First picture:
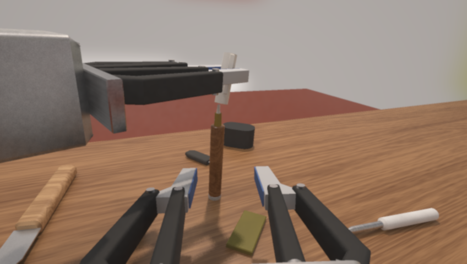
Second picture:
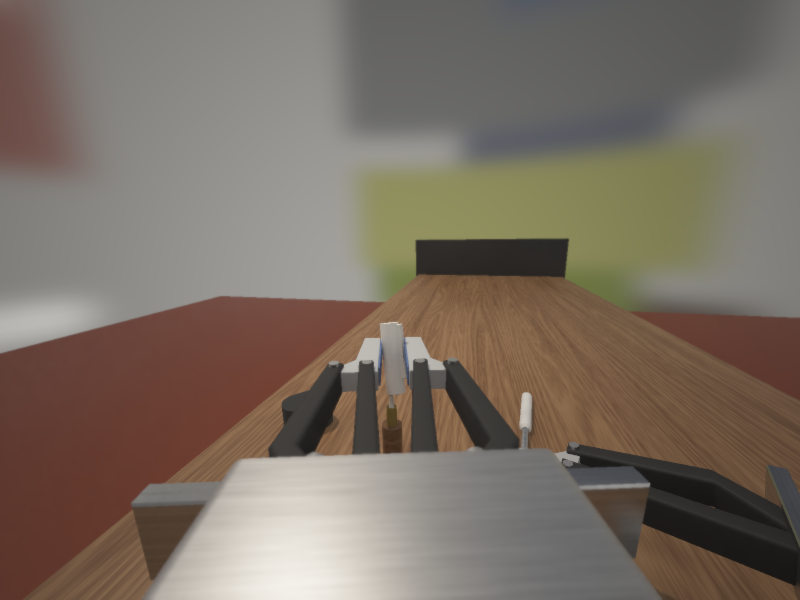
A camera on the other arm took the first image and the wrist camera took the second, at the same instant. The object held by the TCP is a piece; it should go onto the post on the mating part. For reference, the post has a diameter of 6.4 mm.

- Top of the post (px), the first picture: [218, 104]
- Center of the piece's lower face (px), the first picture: [221, 103]
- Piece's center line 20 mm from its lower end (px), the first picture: [225, 79]
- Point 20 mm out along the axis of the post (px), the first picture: [219, 80]
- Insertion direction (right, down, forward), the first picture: [-0.06, 0.93, 0.36]
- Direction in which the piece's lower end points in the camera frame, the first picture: [-0.19, 0.97, 0.13]
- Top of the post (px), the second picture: [391, 395]
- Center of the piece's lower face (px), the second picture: [396, 392]
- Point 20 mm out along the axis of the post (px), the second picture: [390, 362]
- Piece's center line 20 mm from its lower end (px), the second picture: [392, 357]
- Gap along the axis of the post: 2 mm
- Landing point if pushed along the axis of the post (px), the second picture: [396, 394]
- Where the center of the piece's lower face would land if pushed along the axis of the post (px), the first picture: [220, 105]
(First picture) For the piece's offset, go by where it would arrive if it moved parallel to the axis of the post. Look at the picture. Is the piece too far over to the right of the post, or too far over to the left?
right
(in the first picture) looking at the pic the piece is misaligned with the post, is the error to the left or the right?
to the right
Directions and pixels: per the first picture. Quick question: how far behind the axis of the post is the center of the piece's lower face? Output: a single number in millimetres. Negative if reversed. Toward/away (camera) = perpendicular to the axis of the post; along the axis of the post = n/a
-2
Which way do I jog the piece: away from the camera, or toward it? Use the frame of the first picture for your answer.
away
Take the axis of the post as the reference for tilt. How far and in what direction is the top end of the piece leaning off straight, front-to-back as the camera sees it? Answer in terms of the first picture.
13° away from the camera
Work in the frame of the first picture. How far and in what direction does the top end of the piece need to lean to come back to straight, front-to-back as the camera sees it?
13° toward the camera
